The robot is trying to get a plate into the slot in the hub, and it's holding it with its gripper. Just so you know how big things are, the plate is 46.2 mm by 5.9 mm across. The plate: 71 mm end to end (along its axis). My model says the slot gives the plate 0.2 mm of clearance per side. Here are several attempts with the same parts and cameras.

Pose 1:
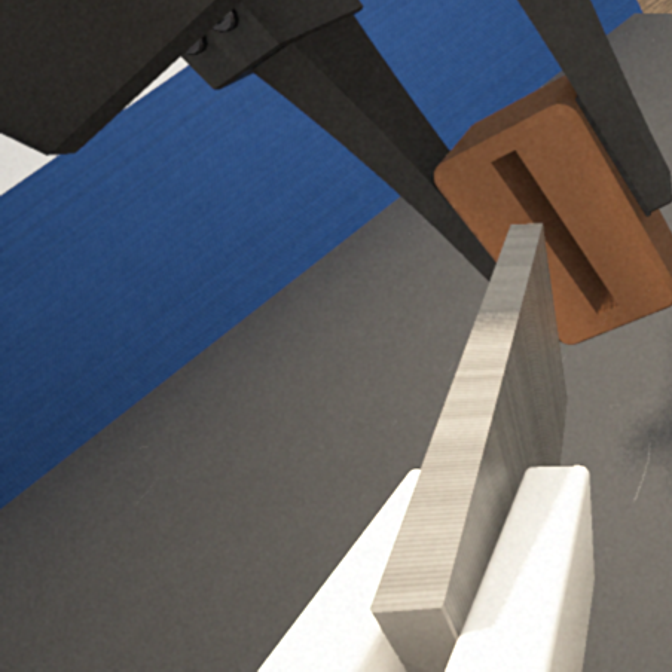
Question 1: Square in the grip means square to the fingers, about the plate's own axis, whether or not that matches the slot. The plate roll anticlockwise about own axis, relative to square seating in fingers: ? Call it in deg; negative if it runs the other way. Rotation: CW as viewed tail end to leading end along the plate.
0.0
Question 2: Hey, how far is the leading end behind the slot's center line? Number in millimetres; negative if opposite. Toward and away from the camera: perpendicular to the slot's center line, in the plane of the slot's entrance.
+7.5

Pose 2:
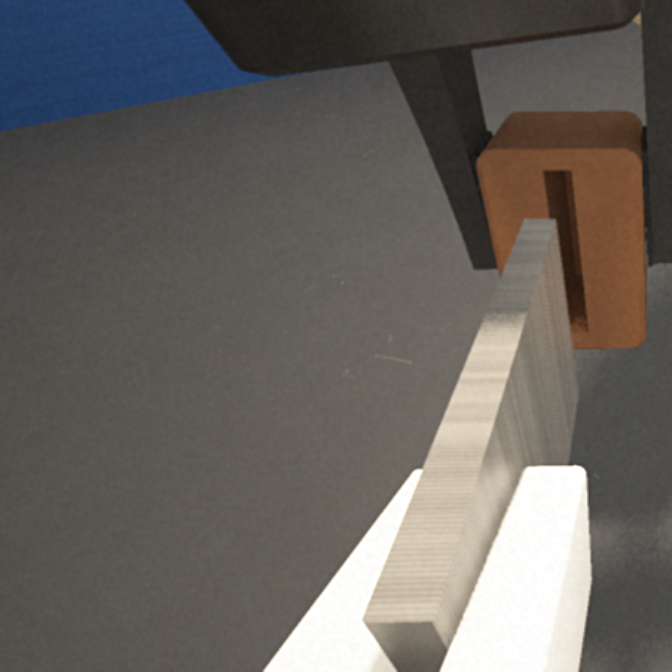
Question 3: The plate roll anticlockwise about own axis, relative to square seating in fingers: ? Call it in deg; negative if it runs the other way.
0.0
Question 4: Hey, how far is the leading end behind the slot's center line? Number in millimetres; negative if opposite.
0.0

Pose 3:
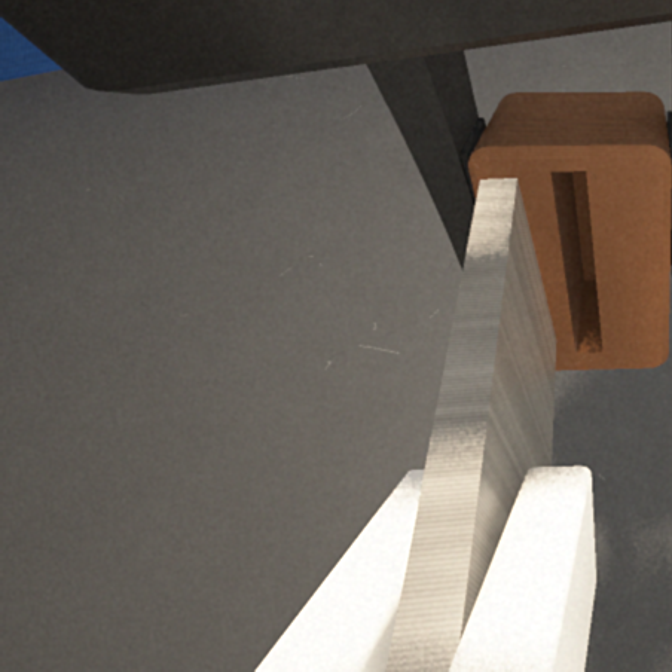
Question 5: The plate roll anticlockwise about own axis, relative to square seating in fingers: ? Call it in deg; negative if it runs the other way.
-0.5
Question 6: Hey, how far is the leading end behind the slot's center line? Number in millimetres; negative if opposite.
-1.2

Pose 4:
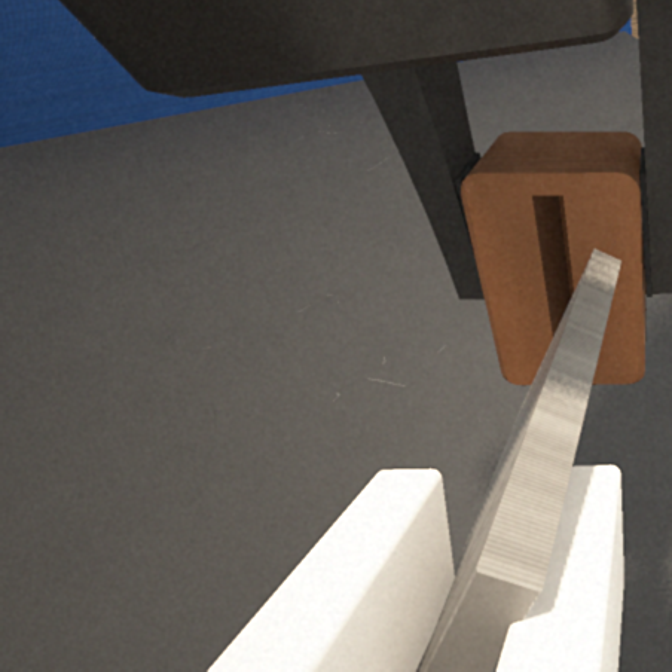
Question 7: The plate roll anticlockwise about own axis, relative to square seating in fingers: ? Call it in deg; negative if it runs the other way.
-26.2
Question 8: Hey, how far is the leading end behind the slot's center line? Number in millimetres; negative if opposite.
+5.3

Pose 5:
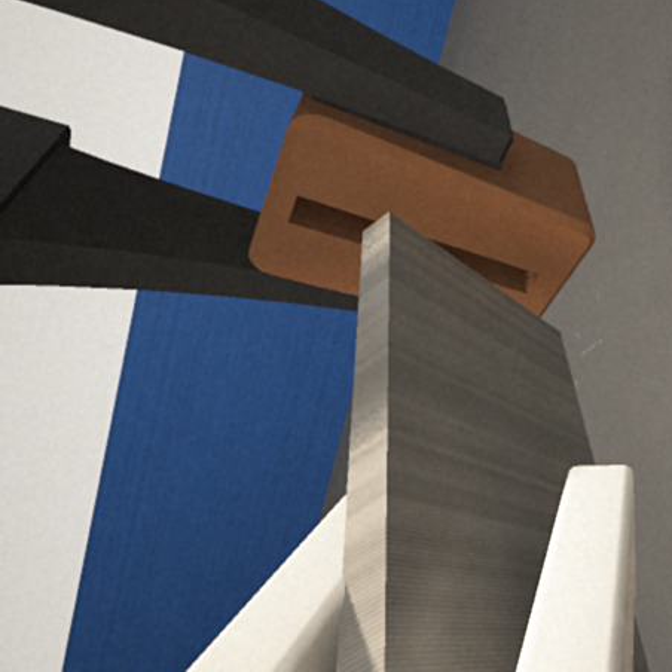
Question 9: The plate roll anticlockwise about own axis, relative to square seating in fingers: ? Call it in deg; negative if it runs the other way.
+29.3
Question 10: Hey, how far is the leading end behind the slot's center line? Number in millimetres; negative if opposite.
+1.1

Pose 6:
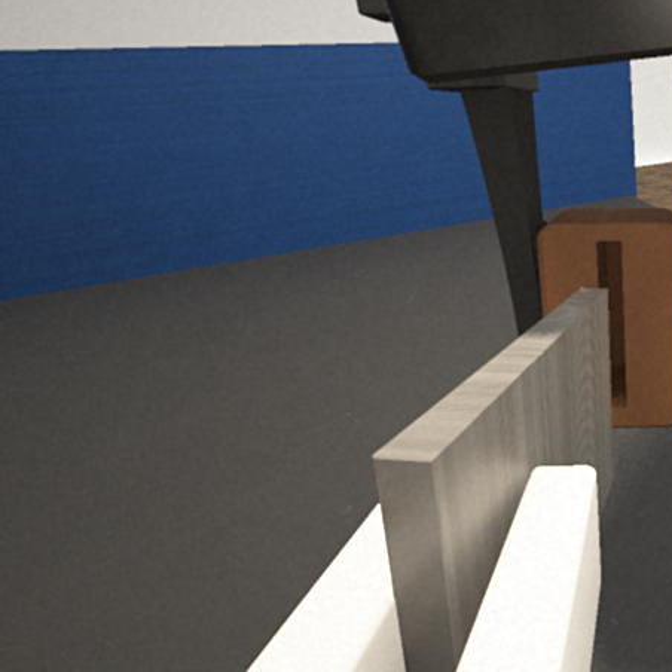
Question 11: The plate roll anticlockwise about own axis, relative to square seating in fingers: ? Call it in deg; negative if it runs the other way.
-0.2
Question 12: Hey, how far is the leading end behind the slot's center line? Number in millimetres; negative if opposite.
+6.1
